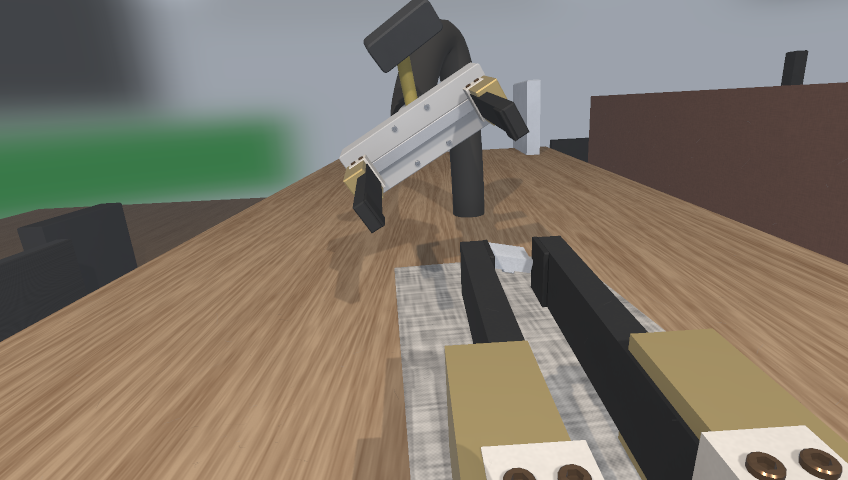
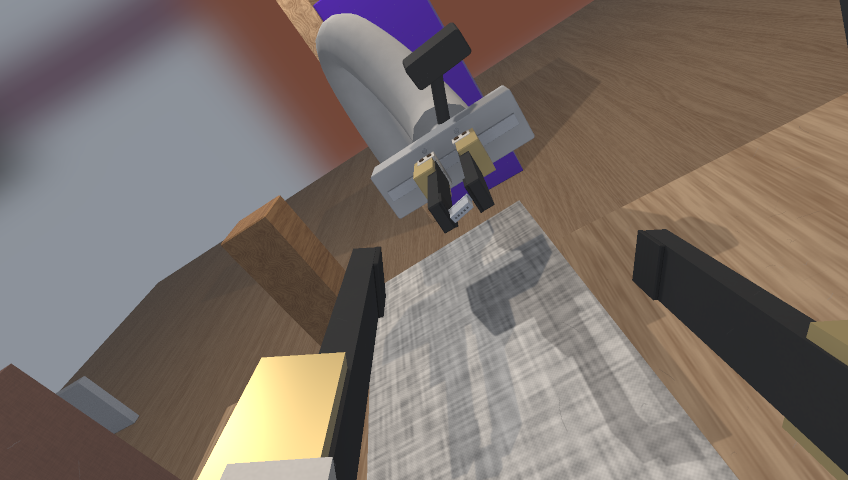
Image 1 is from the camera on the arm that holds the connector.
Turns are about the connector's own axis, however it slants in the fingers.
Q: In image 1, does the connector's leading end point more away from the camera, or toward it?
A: Away
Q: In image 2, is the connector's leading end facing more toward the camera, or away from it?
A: Toward
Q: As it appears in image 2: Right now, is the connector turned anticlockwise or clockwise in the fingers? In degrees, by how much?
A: 11.9 degrees anticlockwise
